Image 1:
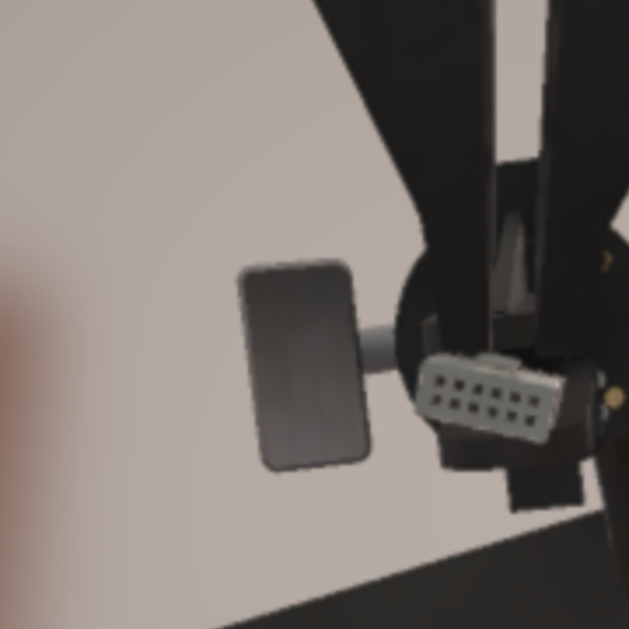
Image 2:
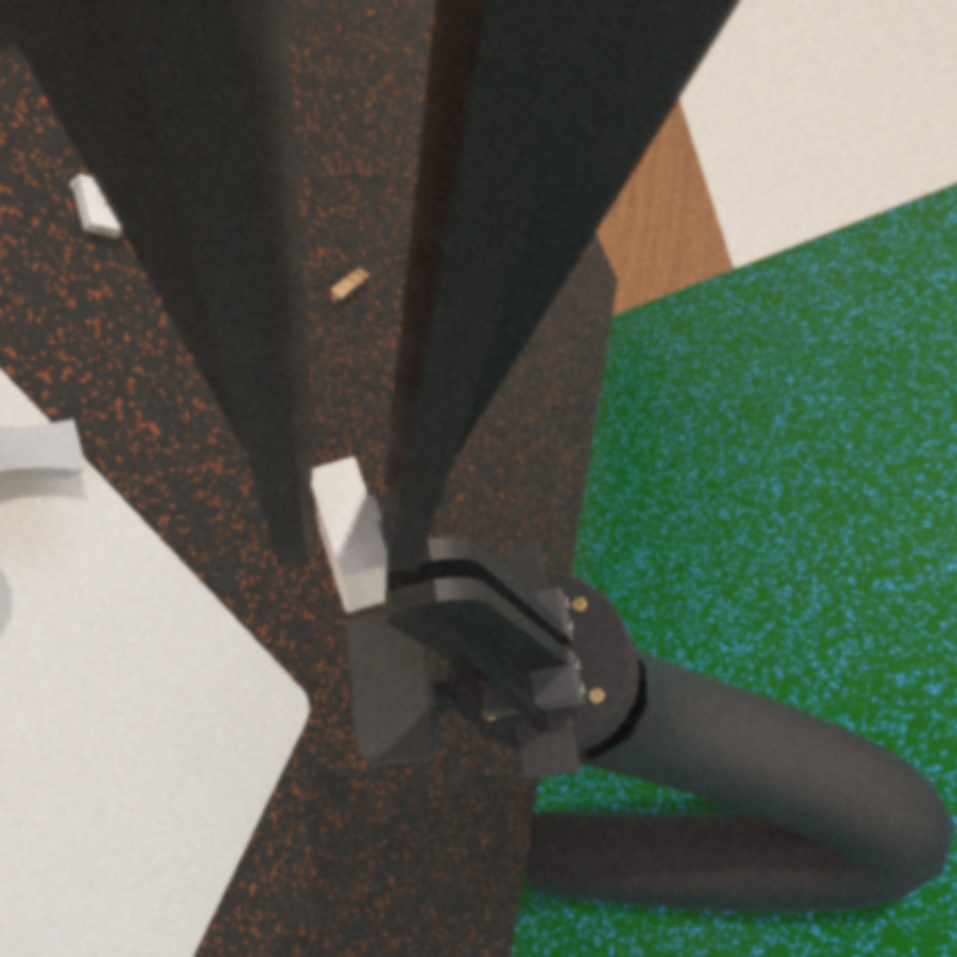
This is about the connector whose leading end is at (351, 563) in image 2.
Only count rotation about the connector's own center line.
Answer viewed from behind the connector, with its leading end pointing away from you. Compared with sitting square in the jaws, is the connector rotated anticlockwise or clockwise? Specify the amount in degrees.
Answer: 19° anticlockwise
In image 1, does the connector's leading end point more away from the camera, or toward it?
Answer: Toward
